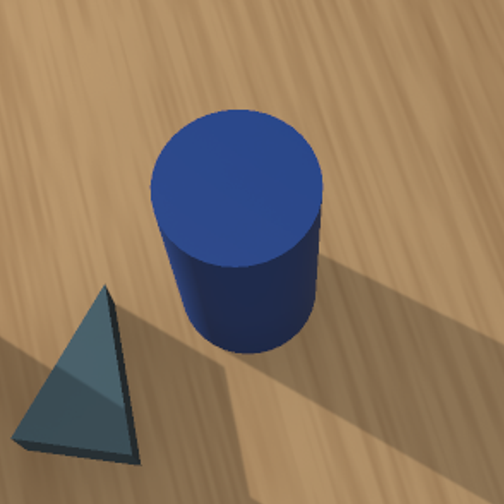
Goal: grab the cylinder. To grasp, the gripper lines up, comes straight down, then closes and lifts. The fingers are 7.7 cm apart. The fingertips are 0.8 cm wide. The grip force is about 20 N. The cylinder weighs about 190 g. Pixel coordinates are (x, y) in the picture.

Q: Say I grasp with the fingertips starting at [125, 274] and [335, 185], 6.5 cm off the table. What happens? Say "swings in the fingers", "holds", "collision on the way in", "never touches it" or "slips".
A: holds
